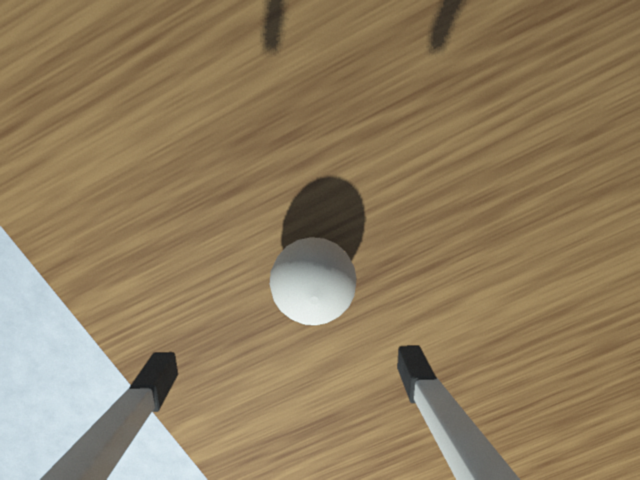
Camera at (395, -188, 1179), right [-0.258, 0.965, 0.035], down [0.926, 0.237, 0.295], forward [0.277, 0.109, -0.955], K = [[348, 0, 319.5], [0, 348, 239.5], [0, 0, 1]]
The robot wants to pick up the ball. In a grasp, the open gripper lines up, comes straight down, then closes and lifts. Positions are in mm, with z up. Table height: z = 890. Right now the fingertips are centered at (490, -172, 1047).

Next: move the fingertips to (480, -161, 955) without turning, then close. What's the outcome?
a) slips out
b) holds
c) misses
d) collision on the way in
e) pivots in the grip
c
